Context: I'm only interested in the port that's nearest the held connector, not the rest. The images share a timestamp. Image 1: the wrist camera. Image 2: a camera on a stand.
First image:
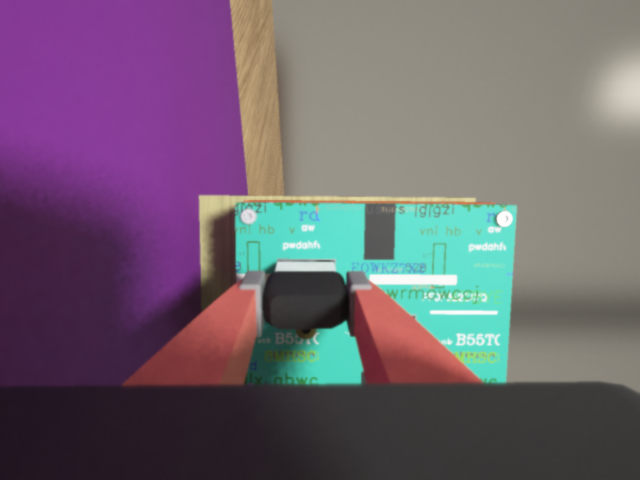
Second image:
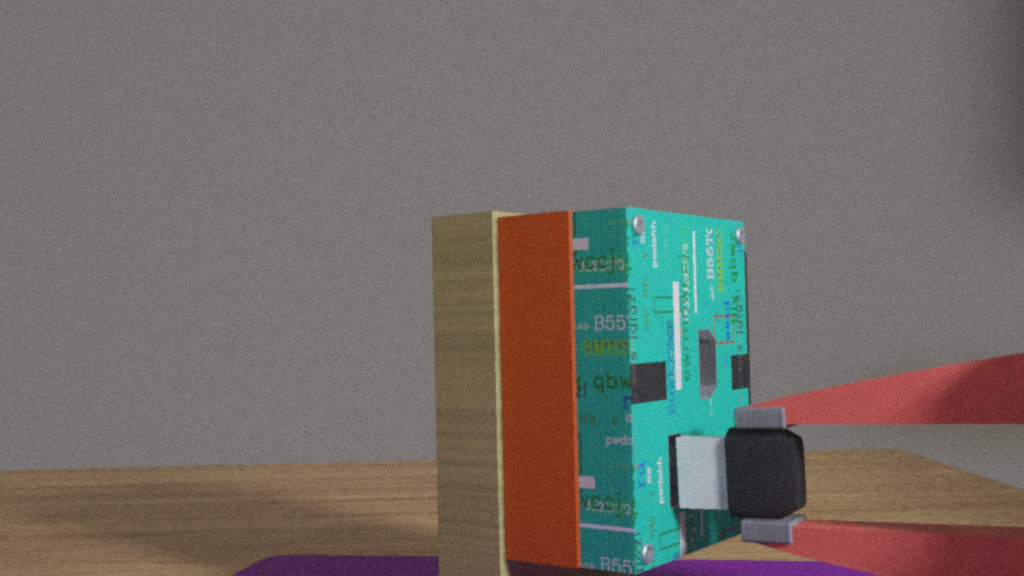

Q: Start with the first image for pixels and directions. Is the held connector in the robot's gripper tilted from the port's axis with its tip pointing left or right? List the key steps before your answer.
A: Tip at (305, 275)
30 mm back along its center line: (305, 302)
If it were straight, that would be at (303, 293)
The difference has a component of 2.5 px right
At about 2.94 px/mm, that's 2.5 / 2.94 = 0.9 mm
Its rear end leans asin(0.9 / 30) = 2° that way, so its tip points left
So: left
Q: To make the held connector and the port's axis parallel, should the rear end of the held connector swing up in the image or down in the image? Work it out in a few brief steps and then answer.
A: Tip at (305, 275)
30 mm back along its center line: (305, 302)
If it were straight, that would be at (303, 293)
The difference has a component of 9.3 px down in the image
At about 2.88 px/mm, that's 9.3 / 2.88 = 3.2 mm
Its rear end leans asin(3.2 / 30) = 6° that way, so its tip points up in the image
So: up
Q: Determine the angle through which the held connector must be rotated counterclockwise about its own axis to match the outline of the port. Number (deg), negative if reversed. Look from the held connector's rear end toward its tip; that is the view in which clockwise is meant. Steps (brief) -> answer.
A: Across its tip, its midline runs from (277, 275) to (333, 275)
Matched to the port, that would run from (277, 275) to (333, 275)
So it's rolled about 0°
So: 0
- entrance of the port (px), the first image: (306, 274)
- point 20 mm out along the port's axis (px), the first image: (304, 285)
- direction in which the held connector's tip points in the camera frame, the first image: [-0.03, -0.22, 0.98]
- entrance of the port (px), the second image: (678, 469)
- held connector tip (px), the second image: (684, 470)
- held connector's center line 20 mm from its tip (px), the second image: (742, 471)
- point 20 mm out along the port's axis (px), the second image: (733, 473)
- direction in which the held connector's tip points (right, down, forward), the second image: [-0.86, 0.06, 0.51]
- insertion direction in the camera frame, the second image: [-0.80, 0.04, 0.60]
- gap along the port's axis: 2.1 mm
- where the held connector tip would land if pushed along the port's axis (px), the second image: (678, 470)
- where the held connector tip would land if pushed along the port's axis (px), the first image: (305, 274)
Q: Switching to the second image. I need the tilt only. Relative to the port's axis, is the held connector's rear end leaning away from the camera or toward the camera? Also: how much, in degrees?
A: 6° away
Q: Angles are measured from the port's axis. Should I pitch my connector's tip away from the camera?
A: Yes.
